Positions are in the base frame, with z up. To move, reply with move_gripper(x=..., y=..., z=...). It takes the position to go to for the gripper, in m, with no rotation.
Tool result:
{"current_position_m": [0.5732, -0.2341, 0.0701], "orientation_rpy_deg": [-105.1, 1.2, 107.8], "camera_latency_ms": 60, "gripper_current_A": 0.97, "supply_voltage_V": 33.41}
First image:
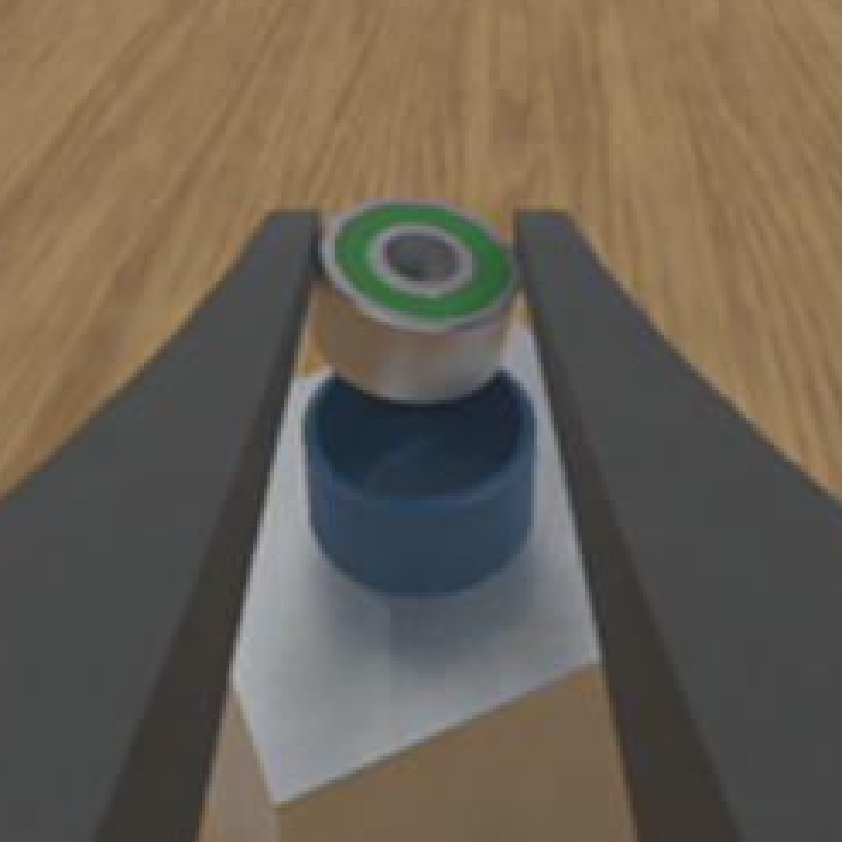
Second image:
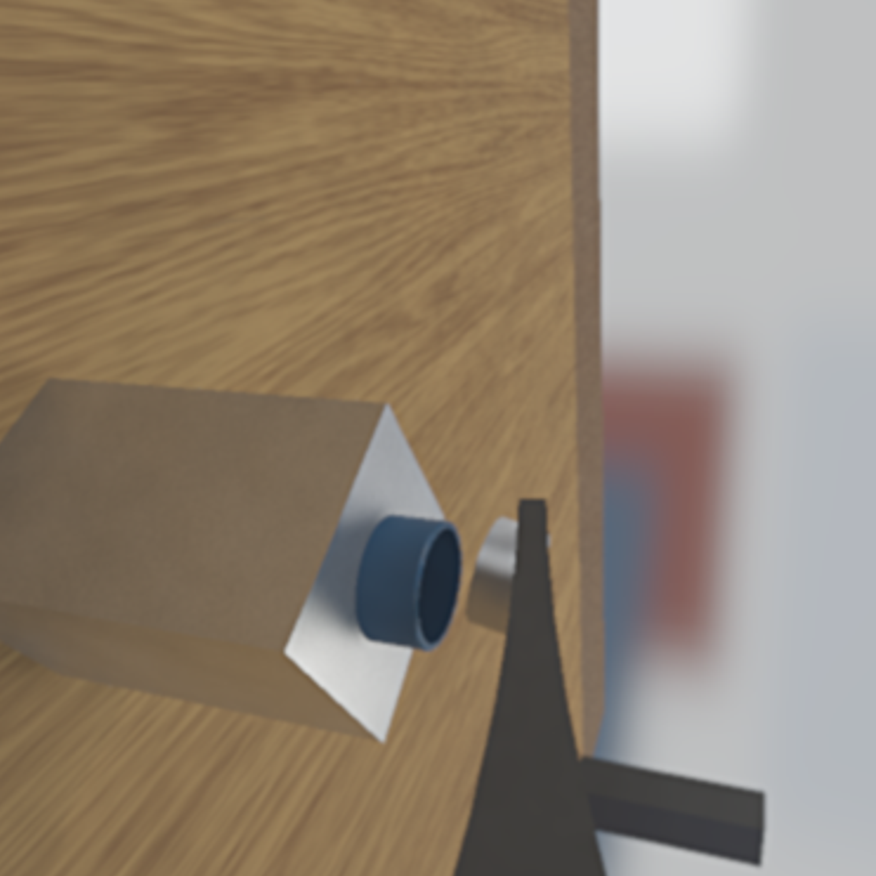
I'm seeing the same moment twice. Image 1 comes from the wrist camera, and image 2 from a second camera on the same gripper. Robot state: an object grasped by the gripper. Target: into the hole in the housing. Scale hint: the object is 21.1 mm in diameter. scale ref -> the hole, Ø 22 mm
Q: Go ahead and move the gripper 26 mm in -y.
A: move_gripper(x=0.5732, y=-0.2601, z=0.0701)
